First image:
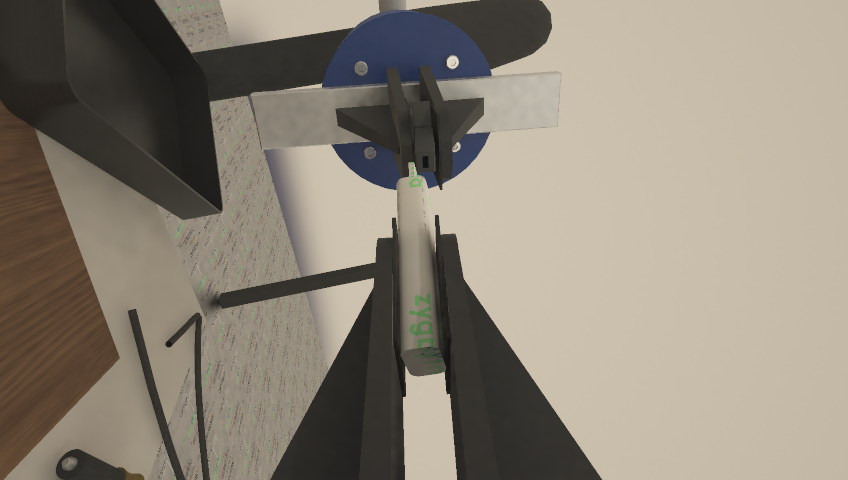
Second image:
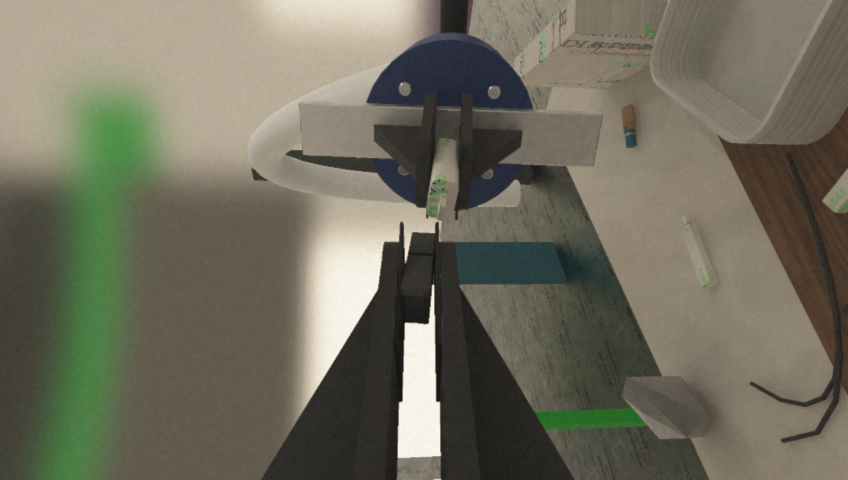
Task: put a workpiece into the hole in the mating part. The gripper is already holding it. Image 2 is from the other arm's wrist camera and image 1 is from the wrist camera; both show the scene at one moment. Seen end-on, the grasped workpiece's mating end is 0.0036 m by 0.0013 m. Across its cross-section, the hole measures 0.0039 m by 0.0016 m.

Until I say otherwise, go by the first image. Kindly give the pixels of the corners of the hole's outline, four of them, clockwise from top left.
[422, 156], [428, 156], [428, 167], [422, 168]
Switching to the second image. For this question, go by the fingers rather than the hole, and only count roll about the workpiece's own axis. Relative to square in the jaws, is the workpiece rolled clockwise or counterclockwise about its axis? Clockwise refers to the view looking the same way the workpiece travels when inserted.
Counterclockwise
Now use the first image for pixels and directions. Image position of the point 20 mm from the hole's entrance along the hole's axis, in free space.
[429, 215]
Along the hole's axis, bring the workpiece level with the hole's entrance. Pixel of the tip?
[411, 147]
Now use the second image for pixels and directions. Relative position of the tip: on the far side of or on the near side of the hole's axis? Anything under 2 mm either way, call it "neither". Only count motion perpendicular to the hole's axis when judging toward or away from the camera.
Near side
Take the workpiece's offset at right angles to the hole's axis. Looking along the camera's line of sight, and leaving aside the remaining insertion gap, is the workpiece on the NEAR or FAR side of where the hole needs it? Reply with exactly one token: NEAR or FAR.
NEAR
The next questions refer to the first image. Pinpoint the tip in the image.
[412, 167]
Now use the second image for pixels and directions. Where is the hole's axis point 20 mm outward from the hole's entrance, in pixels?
[428, 212]
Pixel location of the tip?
[441, 213]
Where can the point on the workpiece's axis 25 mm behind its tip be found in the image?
[443, 180]
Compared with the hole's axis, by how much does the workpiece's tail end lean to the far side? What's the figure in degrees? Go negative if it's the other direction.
1
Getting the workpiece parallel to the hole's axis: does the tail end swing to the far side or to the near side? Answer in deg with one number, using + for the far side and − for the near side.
-1
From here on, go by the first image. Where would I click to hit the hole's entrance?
[425, 162]
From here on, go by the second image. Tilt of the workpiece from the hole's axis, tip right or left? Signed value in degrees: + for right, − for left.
0
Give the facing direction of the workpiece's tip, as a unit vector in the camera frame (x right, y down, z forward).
[-0.06, 0.42, -0.90]
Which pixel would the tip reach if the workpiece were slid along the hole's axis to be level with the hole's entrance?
[439, 227]
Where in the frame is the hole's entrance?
[423, 247]
